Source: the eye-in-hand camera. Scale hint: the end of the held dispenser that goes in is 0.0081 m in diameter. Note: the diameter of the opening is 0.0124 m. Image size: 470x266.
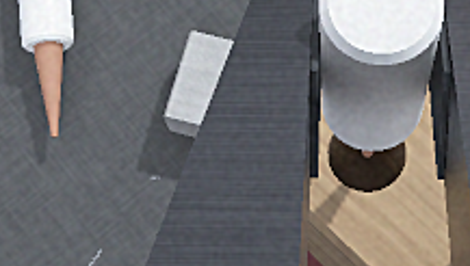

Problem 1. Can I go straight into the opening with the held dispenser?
Yes. It's lined up and straight, so push it straight in.
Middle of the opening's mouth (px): (367, 153)
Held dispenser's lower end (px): (367, 151)
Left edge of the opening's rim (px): (327, 153)
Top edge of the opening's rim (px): (367, 115)
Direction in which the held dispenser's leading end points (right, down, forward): [-0.03, 0.31, 0.95]
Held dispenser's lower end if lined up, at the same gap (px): (367, 146)
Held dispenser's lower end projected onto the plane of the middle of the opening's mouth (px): (366, 159)
